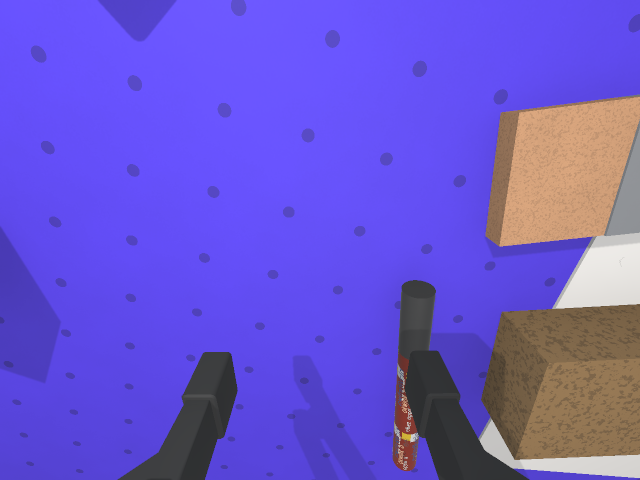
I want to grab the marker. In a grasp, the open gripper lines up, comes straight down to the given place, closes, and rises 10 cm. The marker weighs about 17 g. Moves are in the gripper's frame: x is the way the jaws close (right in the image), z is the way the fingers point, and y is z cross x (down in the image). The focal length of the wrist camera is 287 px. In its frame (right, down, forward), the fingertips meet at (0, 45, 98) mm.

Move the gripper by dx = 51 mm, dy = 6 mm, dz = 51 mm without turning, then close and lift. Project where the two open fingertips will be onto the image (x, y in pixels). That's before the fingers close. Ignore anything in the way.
(361, 297) and (476, 296)

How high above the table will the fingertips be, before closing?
5 mm

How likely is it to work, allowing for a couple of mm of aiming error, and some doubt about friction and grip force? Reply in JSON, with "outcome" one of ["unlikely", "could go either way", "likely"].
{"outcome": "likely"}
